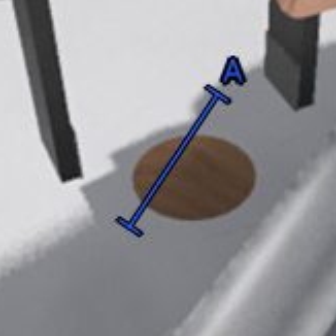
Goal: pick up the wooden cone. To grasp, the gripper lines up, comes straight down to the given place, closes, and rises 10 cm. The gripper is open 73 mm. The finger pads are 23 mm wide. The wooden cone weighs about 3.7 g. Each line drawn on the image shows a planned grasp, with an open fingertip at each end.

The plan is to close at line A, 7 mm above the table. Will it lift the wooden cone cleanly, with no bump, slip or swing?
No.
